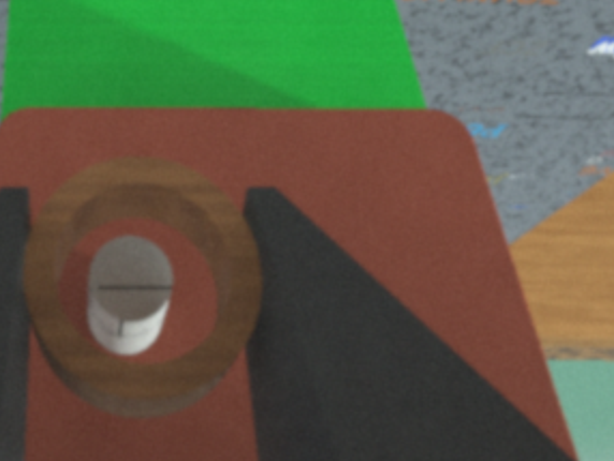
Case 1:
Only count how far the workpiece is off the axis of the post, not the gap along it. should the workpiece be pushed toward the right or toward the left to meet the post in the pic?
toward the left

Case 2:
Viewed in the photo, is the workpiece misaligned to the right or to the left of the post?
Right

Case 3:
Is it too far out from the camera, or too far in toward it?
Too far in toward the camera, 4.1 mm.

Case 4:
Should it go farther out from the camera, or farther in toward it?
Farther out from the camera, 4.1 mm.
